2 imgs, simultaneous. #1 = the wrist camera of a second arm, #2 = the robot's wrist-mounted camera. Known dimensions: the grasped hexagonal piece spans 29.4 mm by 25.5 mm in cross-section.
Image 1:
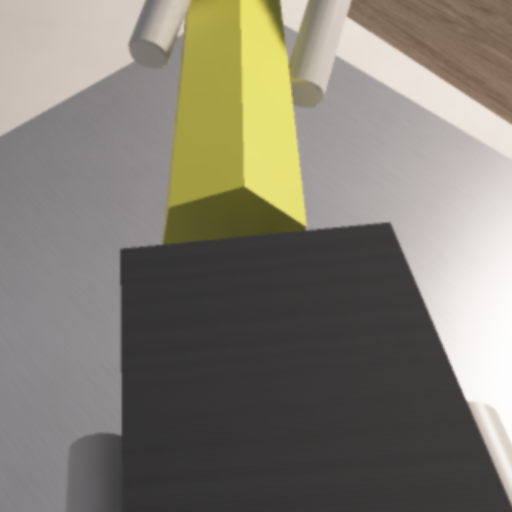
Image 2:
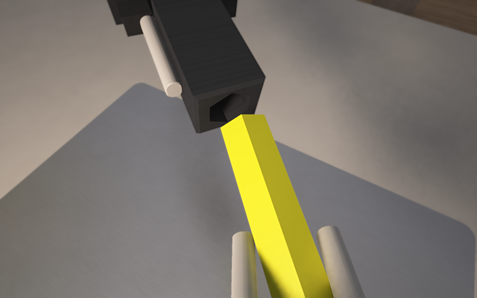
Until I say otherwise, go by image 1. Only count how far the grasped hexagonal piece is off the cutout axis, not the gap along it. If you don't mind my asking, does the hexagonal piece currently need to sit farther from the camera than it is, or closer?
farther

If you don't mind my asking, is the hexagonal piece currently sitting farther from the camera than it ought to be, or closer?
closer

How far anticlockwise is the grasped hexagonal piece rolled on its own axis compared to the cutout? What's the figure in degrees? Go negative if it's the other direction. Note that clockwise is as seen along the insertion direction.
12

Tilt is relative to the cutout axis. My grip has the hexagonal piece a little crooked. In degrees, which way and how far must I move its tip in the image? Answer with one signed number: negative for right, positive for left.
-7°

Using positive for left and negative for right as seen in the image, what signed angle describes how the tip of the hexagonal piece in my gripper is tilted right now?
7°

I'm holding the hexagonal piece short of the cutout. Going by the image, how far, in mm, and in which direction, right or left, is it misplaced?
2.3 mm, left
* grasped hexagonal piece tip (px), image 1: [230, 245]
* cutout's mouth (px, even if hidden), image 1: [254, 306]
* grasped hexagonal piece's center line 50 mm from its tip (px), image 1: [230, 103]
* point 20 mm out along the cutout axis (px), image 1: [239, 230]
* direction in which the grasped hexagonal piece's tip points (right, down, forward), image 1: [-0.10, 0.60, -0.80]
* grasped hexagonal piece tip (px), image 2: [243, 127]
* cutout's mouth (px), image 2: [229, 108]
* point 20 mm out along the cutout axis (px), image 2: [243, 136]
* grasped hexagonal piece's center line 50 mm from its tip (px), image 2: [272, 210]
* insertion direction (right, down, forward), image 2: [-0.39, -0.84, 0.36]
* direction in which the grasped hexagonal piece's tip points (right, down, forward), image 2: [-0.28, -0.88, 0.38]
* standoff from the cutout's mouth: 15.0 mm
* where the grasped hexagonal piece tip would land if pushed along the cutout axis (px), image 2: [233, 107]
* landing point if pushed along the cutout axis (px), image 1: [240, 304]

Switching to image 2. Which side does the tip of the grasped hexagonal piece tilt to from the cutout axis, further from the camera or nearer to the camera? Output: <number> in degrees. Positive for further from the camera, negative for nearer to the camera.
2

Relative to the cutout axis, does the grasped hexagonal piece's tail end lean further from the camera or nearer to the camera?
nearer

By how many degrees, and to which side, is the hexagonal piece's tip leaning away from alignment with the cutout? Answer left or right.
7 degrees, right
